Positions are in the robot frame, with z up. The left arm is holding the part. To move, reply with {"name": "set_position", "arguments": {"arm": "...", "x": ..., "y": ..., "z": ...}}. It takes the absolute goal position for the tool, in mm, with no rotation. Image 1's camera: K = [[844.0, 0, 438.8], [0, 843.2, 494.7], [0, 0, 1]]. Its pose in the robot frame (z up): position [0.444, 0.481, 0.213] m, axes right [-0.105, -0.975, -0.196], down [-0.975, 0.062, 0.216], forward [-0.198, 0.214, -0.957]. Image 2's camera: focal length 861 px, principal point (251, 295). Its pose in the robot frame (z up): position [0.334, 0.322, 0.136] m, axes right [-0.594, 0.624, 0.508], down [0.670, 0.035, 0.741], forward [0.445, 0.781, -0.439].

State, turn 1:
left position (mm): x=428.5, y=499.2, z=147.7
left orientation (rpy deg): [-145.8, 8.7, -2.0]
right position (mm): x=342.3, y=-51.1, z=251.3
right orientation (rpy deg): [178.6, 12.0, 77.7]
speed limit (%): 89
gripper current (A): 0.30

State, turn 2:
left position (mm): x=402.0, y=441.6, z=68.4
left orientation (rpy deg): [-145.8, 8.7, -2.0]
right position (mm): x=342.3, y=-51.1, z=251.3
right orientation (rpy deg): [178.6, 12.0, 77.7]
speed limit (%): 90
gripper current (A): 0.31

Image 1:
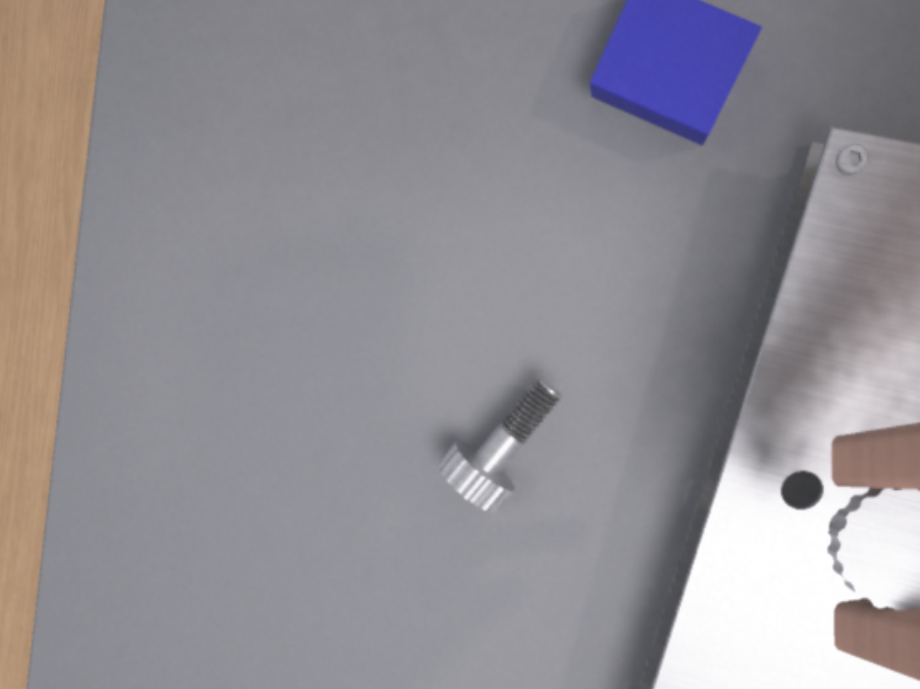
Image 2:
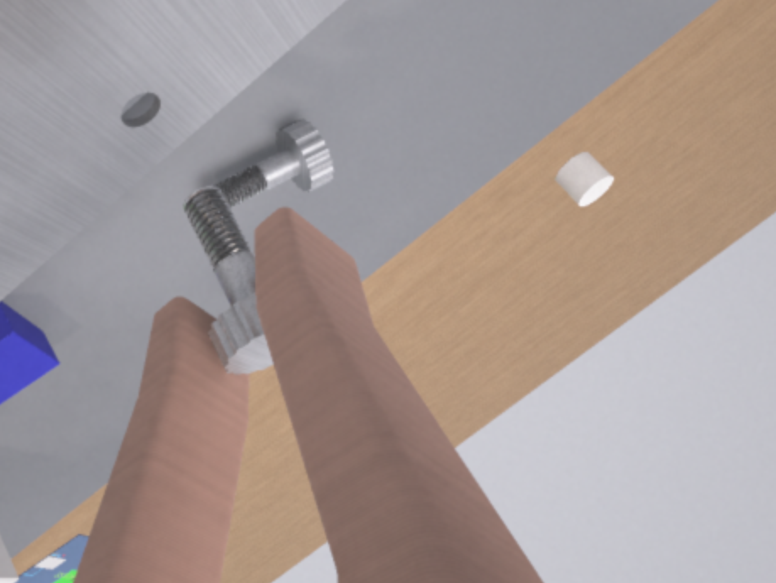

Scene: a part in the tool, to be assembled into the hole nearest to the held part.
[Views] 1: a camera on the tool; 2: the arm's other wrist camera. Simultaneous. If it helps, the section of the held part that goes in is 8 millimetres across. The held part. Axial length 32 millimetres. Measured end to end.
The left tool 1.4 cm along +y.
{"name": "set_position", "arguments": {"arm": "left", "x": 402.0, "y": 455.6, "z": 68.4}}
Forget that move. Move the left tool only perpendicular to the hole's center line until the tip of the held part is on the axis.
{"name": "set_position", "arguments": {"arm": "left", "x": 403.3, "y": 444.4, "z": 68.4}}
